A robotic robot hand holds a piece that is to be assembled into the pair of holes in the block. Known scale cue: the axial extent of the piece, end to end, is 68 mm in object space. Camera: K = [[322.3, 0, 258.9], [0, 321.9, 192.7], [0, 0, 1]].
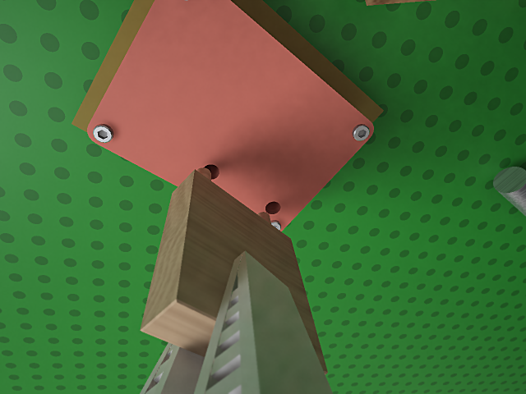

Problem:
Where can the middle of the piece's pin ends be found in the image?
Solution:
(234, 196)
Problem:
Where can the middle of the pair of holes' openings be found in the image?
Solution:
(243, 190)
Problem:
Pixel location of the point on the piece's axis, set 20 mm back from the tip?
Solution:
(236, 227)
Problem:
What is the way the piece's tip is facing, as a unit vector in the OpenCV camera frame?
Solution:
[-0.10, -0.54, 0.84]
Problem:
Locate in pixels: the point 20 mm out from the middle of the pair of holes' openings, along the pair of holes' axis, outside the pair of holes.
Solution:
(248, 219)
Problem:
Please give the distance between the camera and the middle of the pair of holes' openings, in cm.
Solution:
13.7 cm
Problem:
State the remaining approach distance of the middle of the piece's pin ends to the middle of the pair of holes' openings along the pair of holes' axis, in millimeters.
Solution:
4 mm
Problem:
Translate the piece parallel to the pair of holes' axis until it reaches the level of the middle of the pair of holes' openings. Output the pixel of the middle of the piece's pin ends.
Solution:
(233, 191)
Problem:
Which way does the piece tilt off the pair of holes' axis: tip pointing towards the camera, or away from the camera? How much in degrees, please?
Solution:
1° towards
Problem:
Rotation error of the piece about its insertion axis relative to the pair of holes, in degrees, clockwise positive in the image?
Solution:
+6
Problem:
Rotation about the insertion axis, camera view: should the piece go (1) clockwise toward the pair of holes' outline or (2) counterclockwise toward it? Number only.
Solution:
2
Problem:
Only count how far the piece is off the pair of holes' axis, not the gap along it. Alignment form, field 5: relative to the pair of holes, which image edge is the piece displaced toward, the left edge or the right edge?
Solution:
Left edge
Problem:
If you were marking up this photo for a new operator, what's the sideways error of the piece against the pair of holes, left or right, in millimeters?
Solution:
Left, 4 mm
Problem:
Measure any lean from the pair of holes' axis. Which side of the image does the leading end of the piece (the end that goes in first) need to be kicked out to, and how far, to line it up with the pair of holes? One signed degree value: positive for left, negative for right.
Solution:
2°
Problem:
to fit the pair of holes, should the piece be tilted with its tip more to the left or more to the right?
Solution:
left
